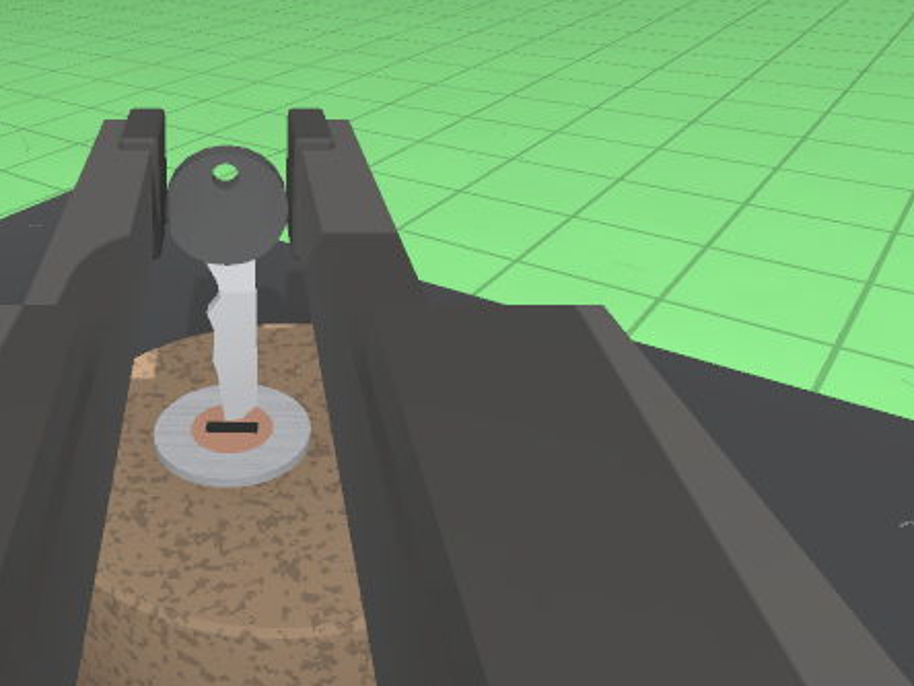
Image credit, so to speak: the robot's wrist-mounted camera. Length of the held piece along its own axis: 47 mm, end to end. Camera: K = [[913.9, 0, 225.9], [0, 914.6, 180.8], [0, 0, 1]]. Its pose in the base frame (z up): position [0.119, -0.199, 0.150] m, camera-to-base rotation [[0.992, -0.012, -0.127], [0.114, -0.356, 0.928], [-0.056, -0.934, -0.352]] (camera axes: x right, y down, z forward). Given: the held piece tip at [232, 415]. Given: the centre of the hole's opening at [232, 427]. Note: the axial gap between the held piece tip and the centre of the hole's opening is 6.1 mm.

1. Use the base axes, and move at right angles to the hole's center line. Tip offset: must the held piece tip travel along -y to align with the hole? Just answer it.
no
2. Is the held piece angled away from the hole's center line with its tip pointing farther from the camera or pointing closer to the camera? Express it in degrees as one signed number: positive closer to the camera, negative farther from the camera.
-2.7
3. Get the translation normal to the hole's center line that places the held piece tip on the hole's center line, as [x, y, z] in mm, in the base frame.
[-1.0, 5.2, 0.0]
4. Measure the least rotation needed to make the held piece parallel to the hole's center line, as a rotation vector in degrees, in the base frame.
[-2, -2, 0]
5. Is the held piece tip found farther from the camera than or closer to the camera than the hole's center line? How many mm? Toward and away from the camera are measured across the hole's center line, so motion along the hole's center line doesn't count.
5.3 mm closer
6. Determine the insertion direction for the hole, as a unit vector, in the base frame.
[0.00, 0.00, -1.00]
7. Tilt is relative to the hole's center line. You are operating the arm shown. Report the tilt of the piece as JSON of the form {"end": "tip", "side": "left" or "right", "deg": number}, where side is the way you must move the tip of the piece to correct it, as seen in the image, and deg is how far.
{"end": "tip", "side": "right", "deg": 1.5}
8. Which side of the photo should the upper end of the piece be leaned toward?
The left.
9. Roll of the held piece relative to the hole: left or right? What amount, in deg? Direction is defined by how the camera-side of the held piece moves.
6.5 degrees right
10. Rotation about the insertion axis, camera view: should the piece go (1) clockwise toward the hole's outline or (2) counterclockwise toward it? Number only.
1
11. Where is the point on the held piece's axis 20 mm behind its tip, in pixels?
[229, 310]
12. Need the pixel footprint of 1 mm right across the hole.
5.8
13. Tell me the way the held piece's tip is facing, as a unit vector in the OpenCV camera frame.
[0.03, 0.92, 0.39]
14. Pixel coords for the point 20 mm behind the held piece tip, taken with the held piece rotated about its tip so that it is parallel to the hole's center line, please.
[225, 307]
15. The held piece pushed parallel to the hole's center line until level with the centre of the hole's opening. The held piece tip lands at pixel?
[234, 446]
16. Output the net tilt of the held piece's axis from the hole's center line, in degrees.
3.1
